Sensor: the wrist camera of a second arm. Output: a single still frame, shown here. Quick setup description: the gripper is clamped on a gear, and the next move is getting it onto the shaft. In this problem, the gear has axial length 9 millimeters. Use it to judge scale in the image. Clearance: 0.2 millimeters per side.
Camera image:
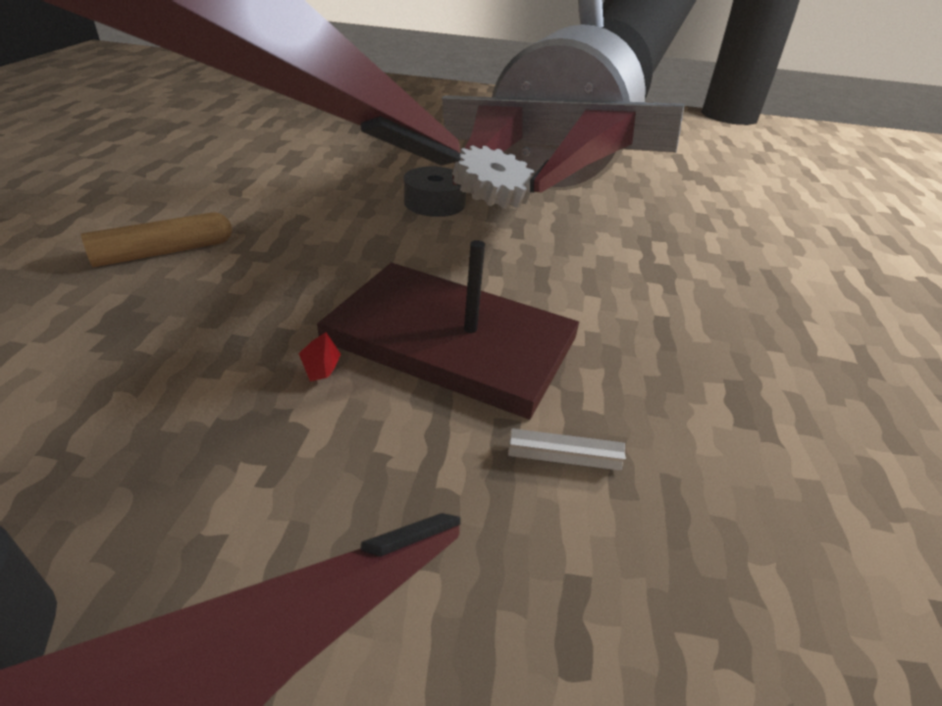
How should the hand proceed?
Swing the gear's top 12° left and 5° away from the camera, pivoting on its leading end. Shift the gear 3.7 mm left and 8.3 mm towards the camera. Then guide it straight on.

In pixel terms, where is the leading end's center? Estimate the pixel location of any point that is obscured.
(491, 185)

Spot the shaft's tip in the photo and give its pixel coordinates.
(477, 243)

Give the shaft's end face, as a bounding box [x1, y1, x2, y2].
[470, 240, 485, 247]

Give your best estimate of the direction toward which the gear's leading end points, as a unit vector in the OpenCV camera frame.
[-0.27, 0.68, 0.68]

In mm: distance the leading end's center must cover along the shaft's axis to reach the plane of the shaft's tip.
23.8 mm

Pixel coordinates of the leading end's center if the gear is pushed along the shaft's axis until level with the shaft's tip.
(486, 235)
